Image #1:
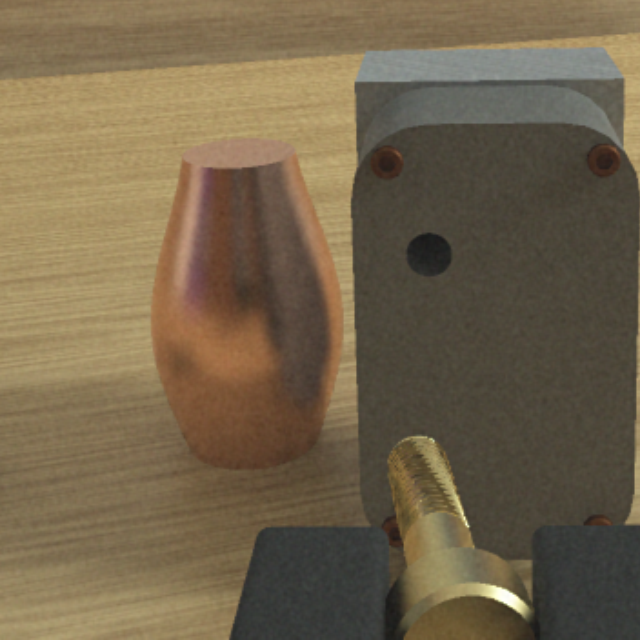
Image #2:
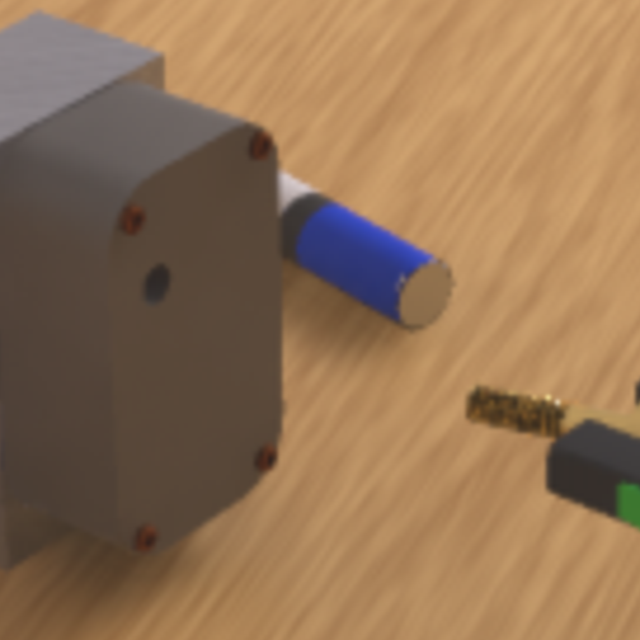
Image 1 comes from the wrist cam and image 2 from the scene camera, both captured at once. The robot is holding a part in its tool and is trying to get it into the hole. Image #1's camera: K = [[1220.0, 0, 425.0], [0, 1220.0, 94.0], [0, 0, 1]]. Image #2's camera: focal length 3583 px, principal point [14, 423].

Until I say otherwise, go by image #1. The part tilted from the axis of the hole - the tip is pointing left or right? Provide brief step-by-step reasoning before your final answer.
Tip at [416, 463]
20 mm back along its center line: [444, 568]
If it were straight, that would be at [410, 588]
The difference has a component of 32.6 px right
At about 12.26 px/mm, that's 32.6 / 12.26 = 2.7 mm
Its tail end leans asin(2.7 / 20) = 8° that way, so its tip points left
Final answer: Left
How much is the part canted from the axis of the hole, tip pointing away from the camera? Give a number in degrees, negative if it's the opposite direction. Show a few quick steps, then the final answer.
Tip at [416, 463]
20 mm back along its center line: [444, 568]
If it were straight, that would be at [410, 588]
The difference has a component of 20.0 px toward the camera
At about 10.9 px/mm, that's 20.0 / 10.9 = 1.8 mm
Its tail end leans asin(1.8 / 20) = 5° that way, so its tip points away from the camera
Final answer: 5
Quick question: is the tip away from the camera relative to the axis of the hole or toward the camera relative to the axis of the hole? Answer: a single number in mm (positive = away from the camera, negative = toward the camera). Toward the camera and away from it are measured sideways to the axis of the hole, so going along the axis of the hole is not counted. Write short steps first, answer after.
Image #1: tip at [416, 463], hole at [429, 255]
Image #2: tip at [473, 402], hole at [156, 284]
Let g be the gap along the axis, d the offset away from image #1's camera, and s the offset to the right in image #1
s ≈ -0.2 mm
In image #1 it looks 20.2 mm out along the axis: 0.34 g + 0.94 d = 20.2
In image #2 it looks 50.0 mm out along the axis: 0.81 g + 0.32 d + 0.49 s = 50.0
Solving: g = 62.3 mm, d = -1.0 mm
Final answer: -1.0
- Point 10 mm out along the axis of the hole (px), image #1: [427, 279]
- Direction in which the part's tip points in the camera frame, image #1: [-0.12, -0.13, 0.98]
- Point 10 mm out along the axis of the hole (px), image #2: [204, 303]
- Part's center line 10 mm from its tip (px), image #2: [534, 415]
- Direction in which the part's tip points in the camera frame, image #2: [-0.81, -0.19, 0.55]
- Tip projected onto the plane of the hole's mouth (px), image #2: [156, 277]
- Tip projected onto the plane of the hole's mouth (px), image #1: [428, 246]
